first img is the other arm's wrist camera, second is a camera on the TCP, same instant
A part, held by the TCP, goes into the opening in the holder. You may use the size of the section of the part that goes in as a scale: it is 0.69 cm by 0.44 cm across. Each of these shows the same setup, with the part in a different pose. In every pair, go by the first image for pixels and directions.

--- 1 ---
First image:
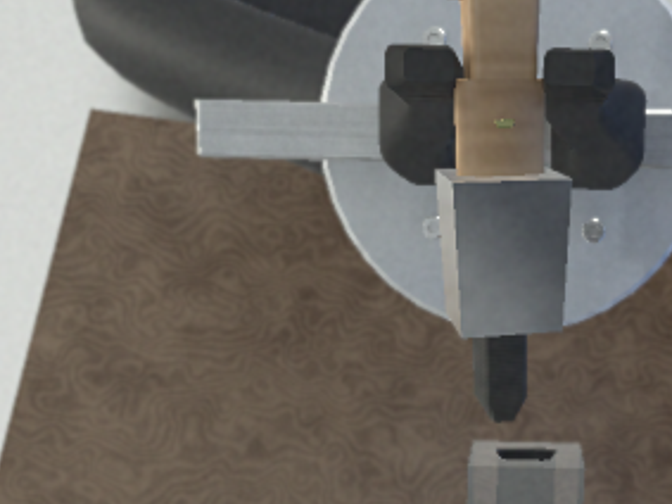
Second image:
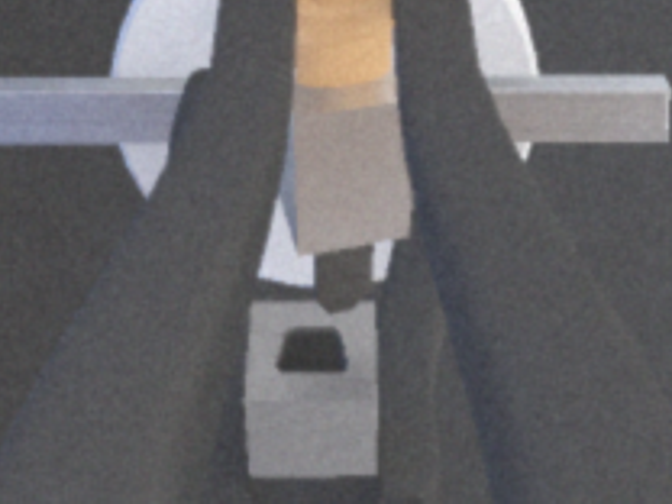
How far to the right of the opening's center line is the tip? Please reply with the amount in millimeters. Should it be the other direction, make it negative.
-3

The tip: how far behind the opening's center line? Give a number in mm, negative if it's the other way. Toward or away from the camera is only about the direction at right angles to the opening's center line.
-2

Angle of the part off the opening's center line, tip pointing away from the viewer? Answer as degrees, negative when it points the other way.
10
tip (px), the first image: (503, 419)

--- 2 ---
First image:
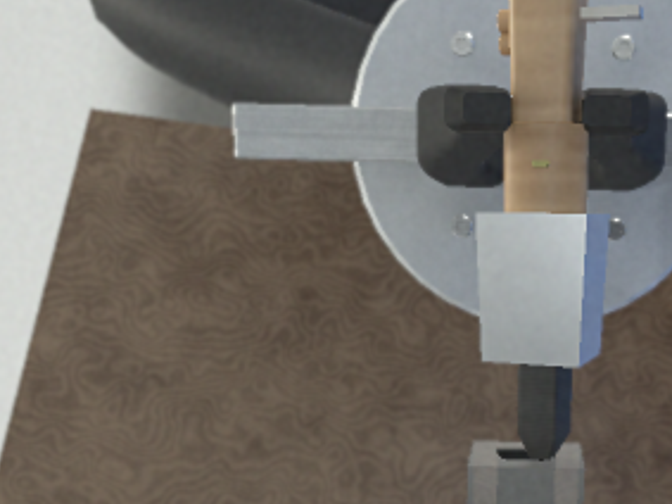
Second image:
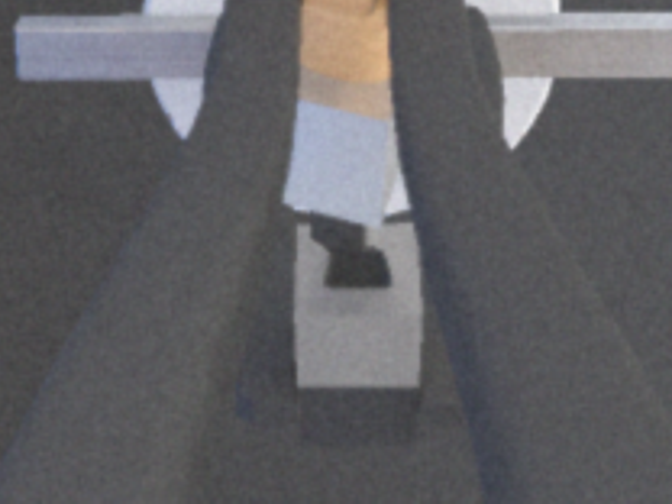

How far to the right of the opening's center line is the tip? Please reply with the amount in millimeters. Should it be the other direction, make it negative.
2

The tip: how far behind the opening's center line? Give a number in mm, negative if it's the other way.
-2

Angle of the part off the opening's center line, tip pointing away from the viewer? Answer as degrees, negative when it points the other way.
0
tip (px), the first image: (540, 457)

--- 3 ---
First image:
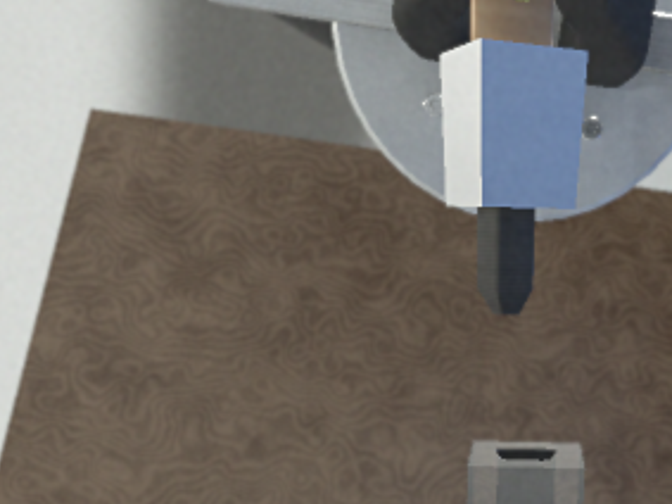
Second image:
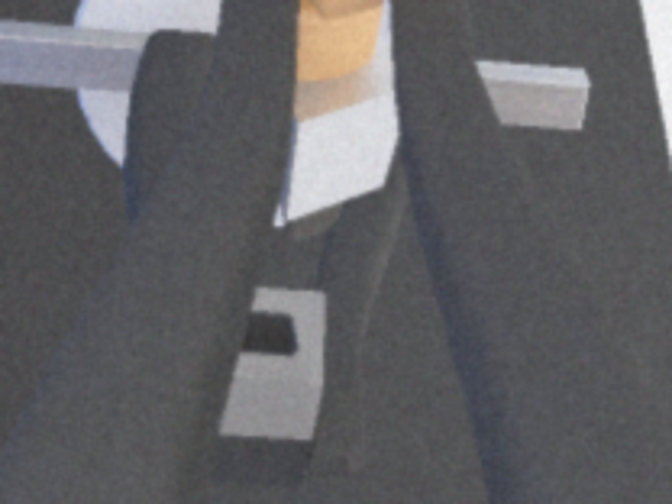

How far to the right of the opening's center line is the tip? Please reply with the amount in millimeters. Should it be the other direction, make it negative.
-3

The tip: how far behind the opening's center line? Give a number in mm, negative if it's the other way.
-2

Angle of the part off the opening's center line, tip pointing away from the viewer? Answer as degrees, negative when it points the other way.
0
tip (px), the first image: (507, 314)

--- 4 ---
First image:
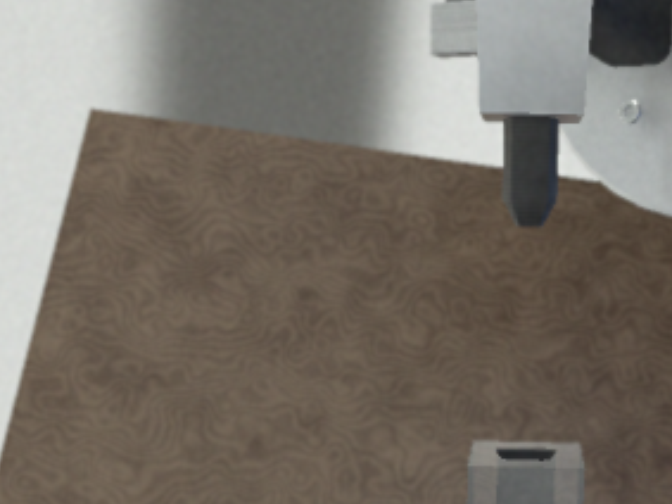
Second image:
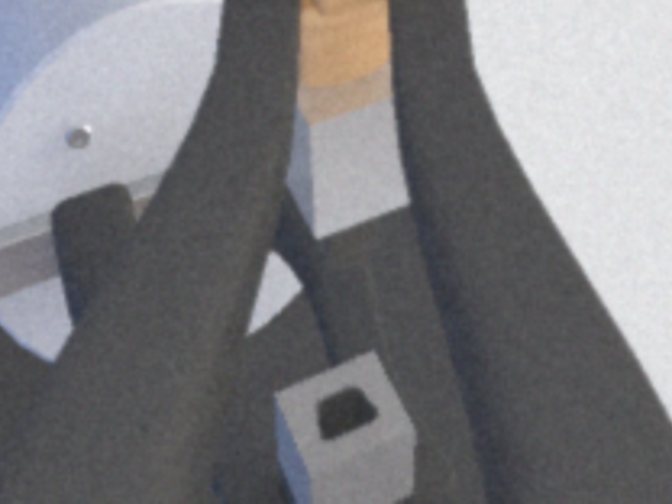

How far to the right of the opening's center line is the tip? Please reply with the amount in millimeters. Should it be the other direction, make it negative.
0

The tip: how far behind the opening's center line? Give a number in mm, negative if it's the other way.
0

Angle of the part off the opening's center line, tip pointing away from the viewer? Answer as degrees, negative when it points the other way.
0
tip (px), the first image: (529, 226)

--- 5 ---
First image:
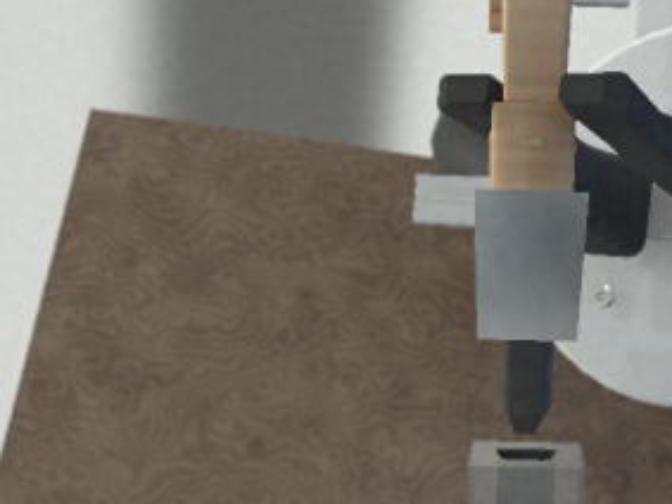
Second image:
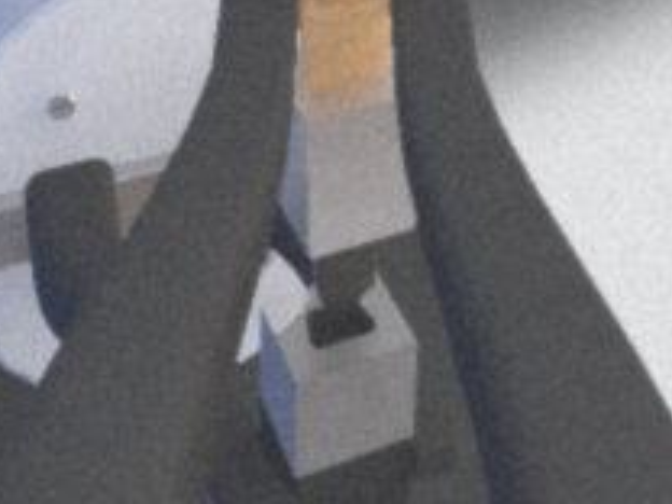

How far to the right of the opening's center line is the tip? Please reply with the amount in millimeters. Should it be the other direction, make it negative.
0

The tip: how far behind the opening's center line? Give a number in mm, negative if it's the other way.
0

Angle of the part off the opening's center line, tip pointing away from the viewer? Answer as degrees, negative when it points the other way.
0
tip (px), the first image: (524, 432)
